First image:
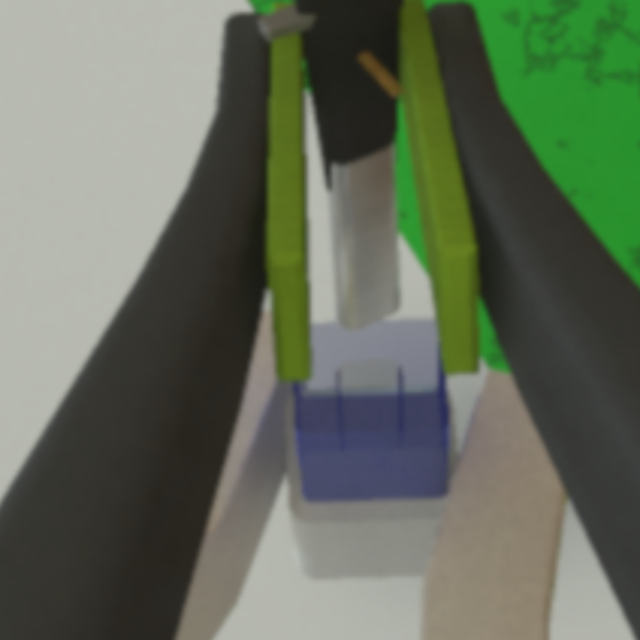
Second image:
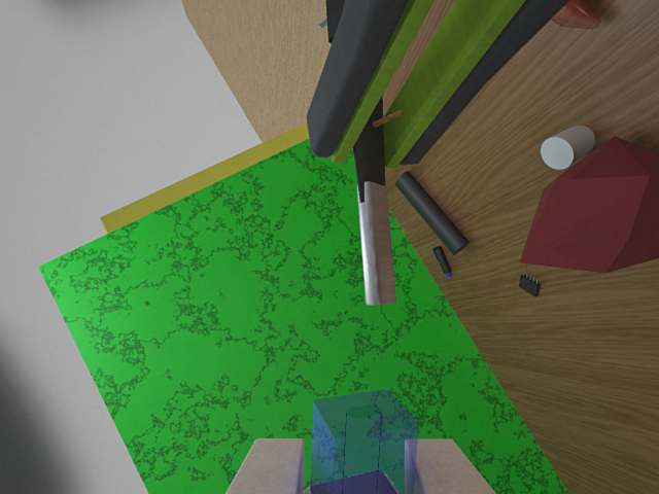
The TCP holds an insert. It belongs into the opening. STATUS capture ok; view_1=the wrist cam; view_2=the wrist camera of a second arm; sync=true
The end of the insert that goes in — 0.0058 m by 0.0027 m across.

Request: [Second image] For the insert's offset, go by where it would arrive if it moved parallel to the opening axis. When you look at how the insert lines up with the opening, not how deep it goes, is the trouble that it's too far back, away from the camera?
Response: No

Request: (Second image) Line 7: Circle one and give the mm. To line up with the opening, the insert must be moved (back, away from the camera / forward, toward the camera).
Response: Back, away from the camera, 3 mm

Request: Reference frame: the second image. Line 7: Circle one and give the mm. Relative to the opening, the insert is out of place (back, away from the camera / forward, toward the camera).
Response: Forward, toward the camera, 3 mm

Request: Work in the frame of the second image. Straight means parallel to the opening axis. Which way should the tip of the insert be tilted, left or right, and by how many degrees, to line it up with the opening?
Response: Left, 8 degrees

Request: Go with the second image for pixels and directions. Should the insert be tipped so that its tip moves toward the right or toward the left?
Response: Its tip should move toward the left.

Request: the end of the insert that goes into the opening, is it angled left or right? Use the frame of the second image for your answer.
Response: right

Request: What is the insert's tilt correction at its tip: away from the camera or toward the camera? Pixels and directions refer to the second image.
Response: The tip needs 14° away from the camera.

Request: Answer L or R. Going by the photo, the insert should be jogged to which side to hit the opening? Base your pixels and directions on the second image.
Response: L
